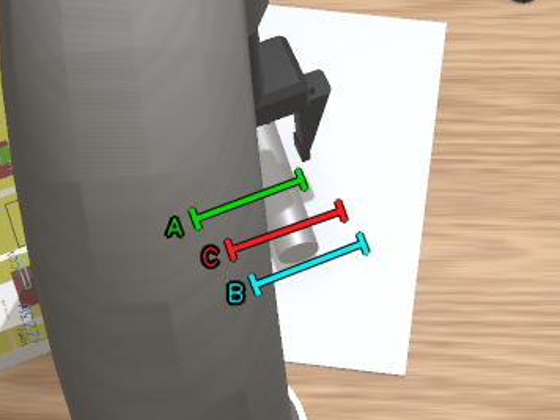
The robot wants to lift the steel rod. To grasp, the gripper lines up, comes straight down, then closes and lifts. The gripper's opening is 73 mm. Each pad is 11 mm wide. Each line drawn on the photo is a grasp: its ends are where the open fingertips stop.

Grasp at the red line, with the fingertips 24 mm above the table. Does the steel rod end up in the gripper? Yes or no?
No
